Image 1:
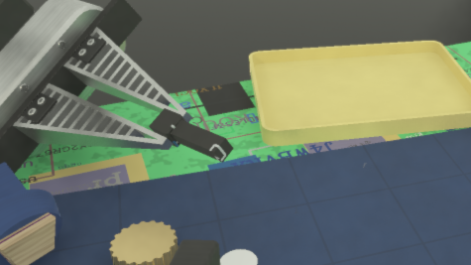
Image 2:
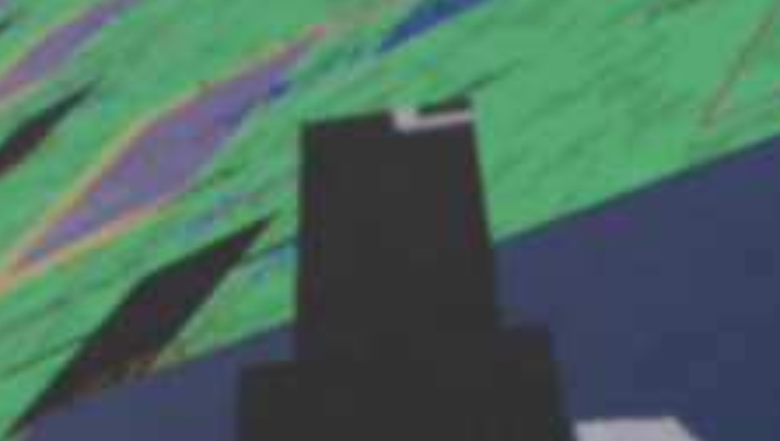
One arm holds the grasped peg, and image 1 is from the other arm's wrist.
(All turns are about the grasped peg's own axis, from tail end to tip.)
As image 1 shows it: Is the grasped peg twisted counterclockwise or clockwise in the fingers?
clockwise
